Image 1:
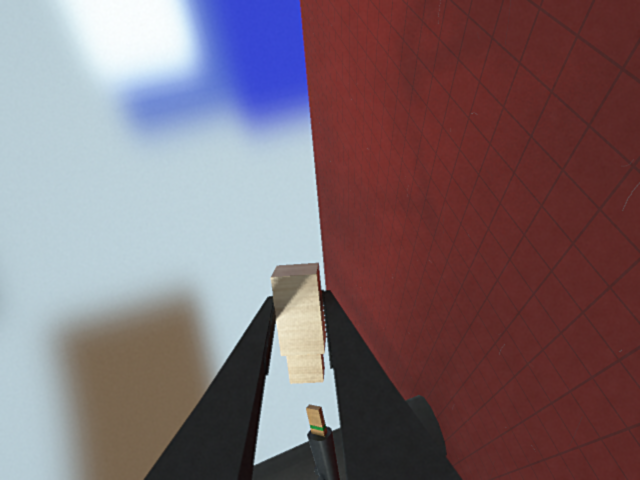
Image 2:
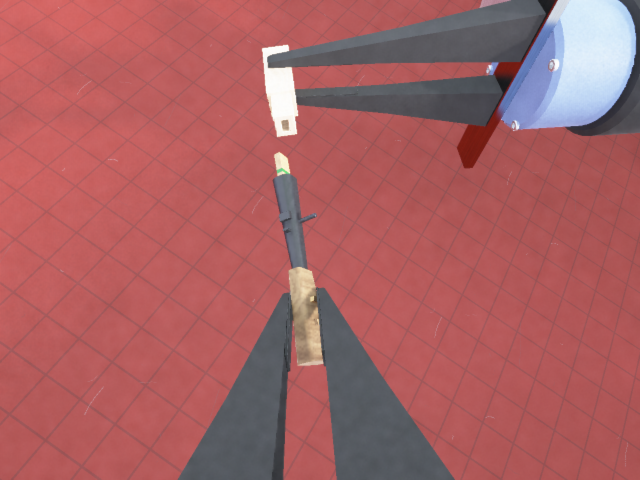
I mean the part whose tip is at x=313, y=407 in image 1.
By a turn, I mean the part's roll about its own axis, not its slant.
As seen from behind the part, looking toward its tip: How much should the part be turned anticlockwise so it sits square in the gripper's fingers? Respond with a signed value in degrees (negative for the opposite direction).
-26
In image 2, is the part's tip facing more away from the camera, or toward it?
away
